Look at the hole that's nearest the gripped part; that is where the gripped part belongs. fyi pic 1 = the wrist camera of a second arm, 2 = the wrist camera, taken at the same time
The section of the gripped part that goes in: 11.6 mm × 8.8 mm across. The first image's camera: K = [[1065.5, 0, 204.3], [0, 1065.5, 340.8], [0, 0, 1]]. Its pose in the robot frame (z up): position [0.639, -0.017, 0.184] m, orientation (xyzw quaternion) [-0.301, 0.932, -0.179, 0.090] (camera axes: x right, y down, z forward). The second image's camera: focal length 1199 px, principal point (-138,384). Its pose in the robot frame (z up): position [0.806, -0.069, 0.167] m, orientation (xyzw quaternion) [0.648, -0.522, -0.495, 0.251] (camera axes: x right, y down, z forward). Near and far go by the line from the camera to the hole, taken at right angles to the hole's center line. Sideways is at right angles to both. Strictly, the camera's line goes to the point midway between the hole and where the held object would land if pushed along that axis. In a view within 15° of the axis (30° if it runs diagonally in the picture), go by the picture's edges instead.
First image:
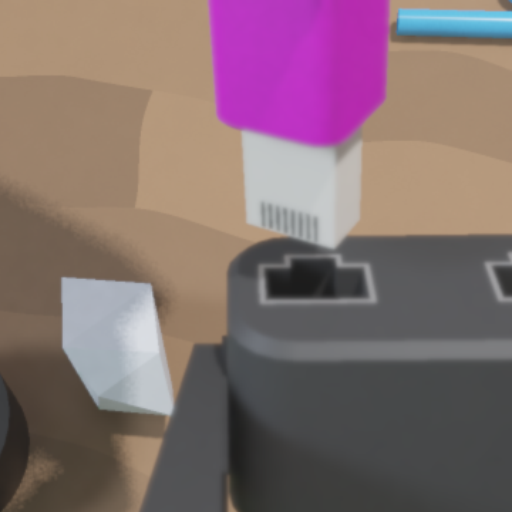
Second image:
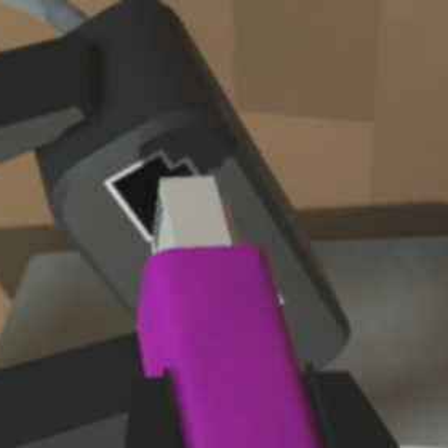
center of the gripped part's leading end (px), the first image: (303,222)
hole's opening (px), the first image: (315,283)
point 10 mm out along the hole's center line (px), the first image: (319,210)
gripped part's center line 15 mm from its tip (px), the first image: (301,109)
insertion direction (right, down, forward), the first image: [0.02, 0.81, 0.58]
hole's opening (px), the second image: (154,197)
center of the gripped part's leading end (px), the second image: (181,211)
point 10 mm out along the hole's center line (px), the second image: (172,245)
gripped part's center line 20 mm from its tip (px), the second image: (206,319)
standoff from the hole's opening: 7 mm
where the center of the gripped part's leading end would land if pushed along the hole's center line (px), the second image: (169,179)
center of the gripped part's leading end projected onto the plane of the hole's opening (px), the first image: (301,270)
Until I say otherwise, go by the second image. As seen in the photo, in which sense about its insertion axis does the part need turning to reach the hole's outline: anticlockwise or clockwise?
anticlockwise
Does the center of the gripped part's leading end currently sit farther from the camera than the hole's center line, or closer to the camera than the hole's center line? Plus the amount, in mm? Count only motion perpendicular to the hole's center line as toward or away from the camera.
2 mm closer
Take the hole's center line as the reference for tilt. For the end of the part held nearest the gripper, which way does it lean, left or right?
left
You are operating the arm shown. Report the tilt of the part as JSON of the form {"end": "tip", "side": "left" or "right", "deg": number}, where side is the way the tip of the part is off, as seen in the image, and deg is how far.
{"end": "tip", "side": "right", "deg": 5}
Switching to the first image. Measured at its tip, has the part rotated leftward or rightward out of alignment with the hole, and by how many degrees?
Rightward, 2°
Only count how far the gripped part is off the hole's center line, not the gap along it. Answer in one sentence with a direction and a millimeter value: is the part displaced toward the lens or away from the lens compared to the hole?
It is displaced 3 mm away from the lens.
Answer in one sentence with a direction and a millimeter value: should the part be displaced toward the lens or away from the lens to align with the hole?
It should be displaced 3 mm toward the lens.
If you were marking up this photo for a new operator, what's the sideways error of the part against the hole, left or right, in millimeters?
Left, 2 mm
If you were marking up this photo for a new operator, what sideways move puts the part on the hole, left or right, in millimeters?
Right, 2 mm
